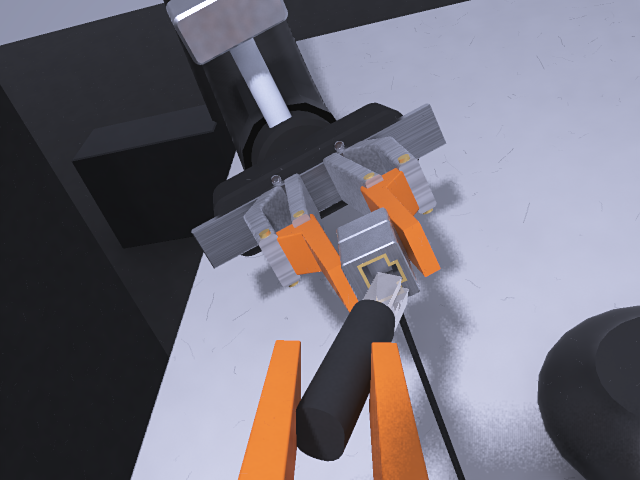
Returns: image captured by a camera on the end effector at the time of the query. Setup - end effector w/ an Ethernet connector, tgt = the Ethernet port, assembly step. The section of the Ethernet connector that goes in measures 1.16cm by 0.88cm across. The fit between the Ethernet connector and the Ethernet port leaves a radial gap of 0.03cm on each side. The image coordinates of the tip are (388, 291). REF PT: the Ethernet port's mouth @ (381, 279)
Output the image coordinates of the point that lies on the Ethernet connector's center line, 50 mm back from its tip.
(327, 414)
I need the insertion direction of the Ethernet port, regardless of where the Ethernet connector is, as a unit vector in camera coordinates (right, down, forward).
[-0.02, -0.39, 0.92]
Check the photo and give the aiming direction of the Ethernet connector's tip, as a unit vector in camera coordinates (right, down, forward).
[0.35, -0.45, 0.82]
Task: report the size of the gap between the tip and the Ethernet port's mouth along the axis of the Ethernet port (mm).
10.2 mm
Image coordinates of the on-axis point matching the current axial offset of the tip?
(385, 295)
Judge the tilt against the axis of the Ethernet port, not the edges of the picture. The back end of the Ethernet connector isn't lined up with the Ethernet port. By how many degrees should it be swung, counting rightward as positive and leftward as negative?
+22°
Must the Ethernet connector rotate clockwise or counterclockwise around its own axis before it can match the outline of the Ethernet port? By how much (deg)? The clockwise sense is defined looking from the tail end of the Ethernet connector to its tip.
counterclockwise, 28 deg
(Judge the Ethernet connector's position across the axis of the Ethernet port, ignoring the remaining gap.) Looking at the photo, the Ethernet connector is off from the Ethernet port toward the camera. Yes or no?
Yes
